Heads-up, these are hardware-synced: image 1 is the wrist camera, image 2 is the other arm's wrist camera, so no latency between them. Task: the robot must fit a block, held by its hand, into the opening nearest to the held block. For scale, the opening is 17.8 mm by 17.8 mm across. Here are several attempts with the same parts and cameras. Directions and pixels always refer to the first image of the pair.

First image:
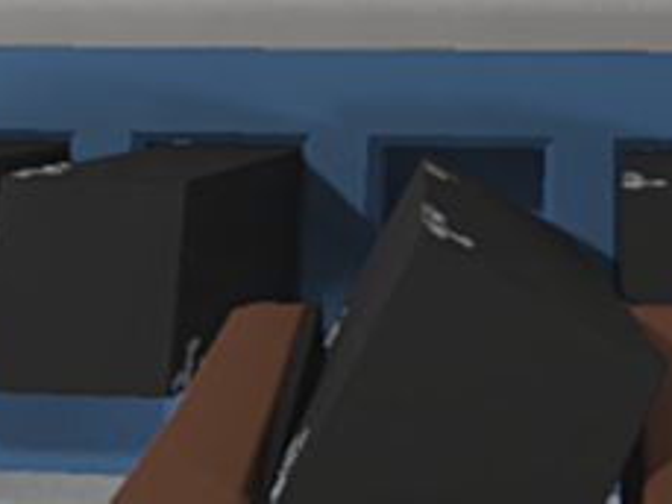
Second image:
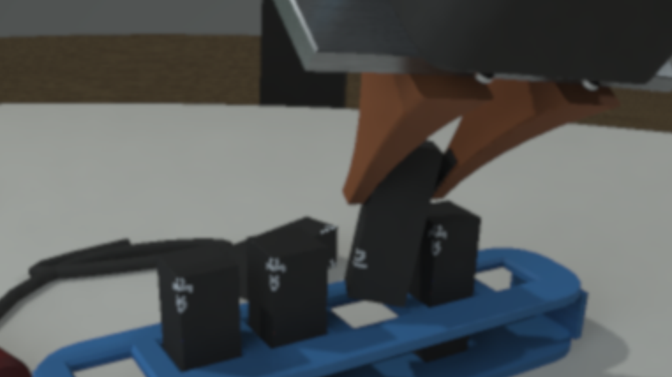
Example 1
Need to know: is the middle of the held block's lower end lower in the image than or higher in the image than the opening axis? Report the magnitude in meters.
lower, 0.0024 m
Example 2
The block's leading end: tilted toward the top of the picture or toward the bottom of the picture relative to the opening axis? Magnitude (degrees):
0°
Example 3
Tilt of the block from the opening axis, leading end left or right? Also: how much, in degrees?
left, 12°
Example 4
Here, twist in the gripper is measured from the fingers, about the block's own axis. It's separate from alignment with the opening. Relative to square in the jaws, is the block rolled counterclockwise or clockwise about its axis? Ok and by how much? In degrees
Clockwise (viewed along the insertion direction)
clockwise, 28°
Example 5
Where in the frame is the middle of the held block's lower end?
[456, 271]

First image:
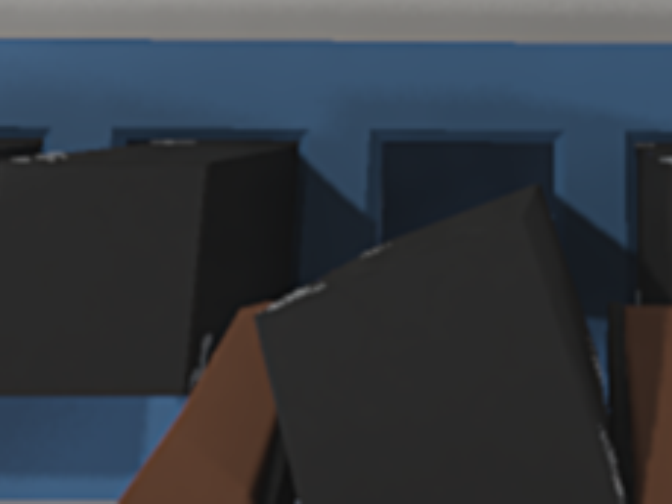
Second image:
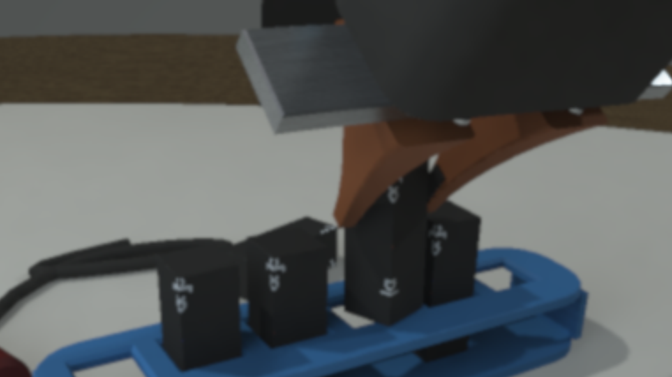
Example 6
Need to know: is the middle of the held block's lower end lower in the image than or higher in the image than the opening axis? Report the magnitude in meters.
lower, 0.0057 m
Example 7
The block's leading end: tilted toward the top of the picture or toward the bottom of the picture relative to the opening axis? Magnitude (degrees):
down, 2°
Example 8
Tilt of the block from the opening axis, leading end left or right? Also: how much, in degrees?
0°
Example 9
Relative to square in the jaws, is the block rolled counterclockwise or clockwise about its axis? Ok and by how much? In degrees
counterclockwise, 21°
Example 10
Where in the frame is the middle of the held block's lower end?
[488, 297]

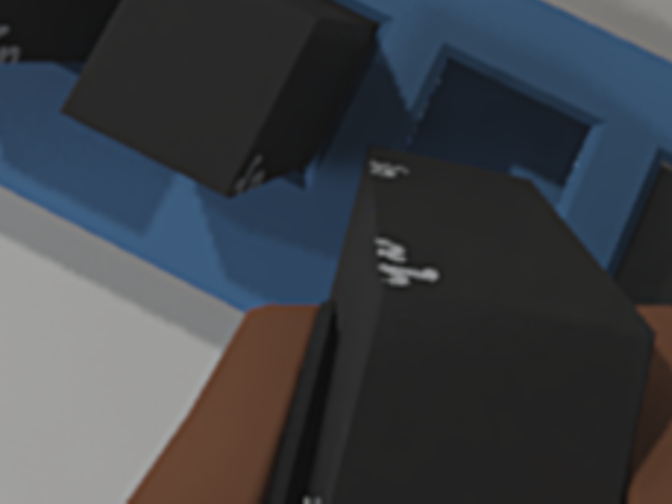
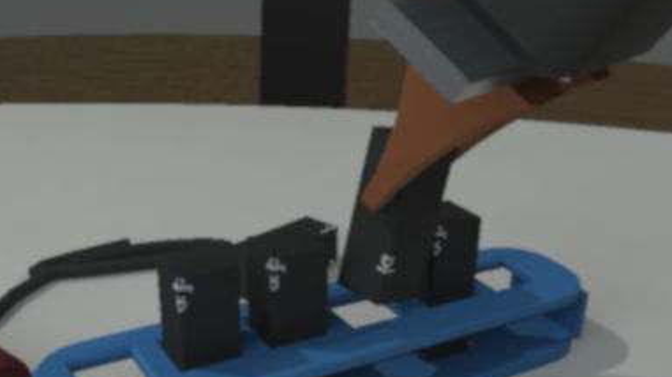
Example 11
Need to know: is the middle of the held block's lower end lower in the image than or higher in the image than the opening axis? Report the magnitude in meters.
lower, 0.0065 m
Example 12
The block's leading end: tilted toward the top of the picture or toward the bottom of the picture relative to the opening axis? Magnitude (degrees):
up, 5°
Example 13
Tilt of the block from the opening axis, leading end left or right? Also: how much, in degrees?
left, 11°
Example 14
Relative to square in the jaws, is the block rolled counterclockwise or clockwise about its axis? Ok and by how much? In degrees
clockwise, 13°
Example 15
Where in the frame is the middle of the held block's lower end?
[429, 246]

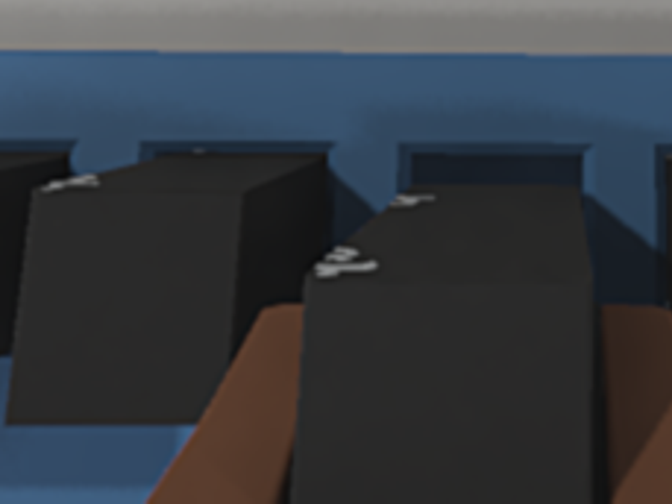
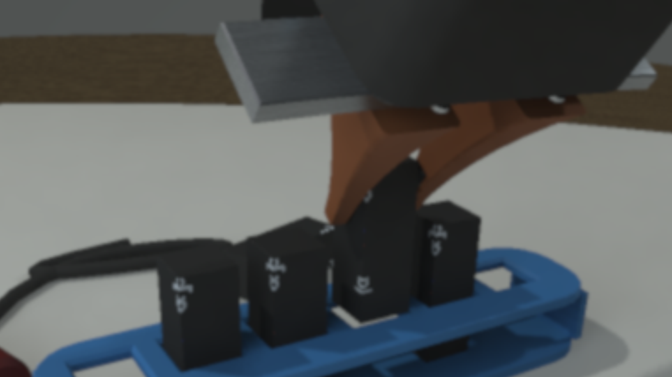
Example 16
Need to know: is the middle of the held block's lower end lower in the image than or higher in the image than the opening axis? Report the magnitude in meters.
lower, 0.0022 m
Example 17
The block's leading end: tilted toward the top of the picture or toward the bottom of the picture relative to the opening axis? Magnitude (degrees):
0°
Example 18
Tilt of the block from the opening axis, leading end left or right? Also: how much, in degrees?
0°
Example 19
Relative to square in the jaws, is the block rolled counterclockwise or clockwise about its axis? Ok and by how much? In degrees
0°
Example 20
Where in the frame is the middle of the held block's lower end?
[493, 273]

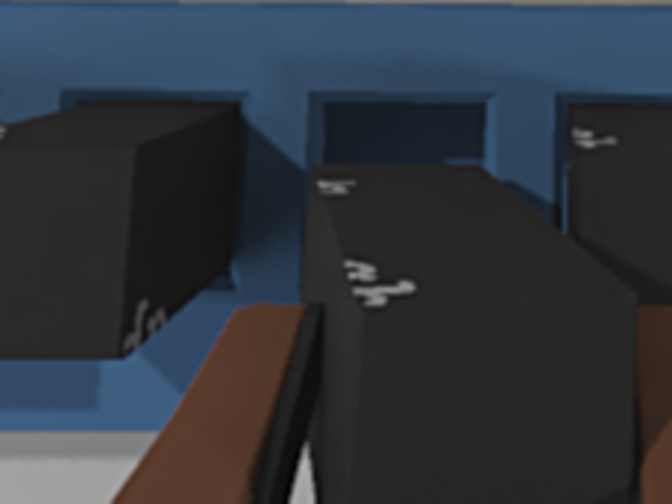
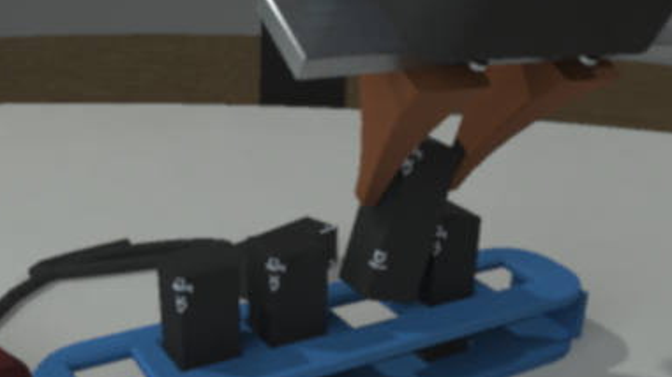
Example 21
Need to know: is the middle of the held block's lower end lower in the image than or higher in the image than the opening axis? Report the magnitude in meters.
lower, 0.0044 m
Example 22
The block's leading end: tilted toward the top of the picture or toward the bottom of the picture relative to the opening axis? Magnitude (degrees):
up, 1°
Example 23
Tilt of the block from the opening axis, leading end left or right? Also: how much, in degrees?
left, 16°
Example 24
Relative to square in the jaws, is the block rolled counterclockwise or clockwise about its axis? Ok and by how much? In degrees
clockwise, 2°
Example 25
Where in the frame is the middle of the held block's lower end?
[390, 251]

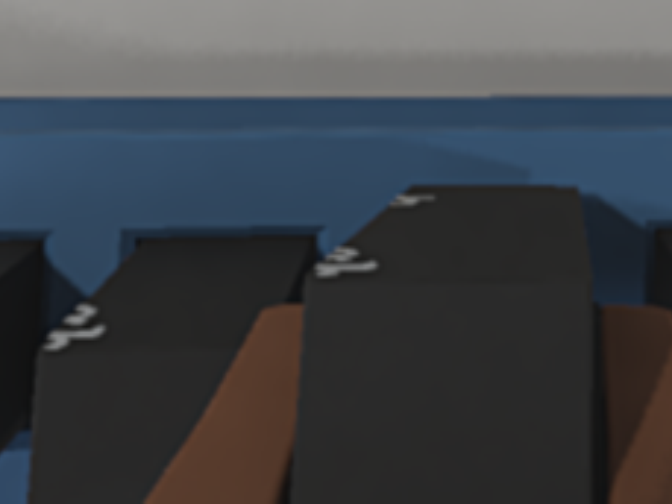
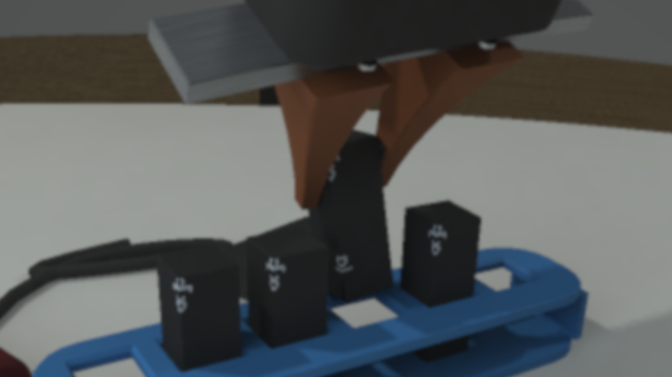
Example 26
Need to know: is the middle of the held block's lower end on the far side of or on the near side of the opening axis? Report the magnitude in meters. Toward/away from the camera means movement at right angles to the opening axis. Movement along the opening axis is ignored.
near side, 0.0060 m
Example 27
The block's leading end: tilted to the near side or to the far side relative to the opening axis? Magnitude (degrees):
far side, 8°
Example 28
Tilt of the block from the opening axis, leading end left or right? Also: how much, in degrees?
right, 5°
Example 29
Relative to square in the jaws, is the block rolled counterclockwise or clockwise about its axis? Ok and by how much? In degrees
0°
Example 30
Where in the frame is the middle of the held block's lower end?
[493, 273]
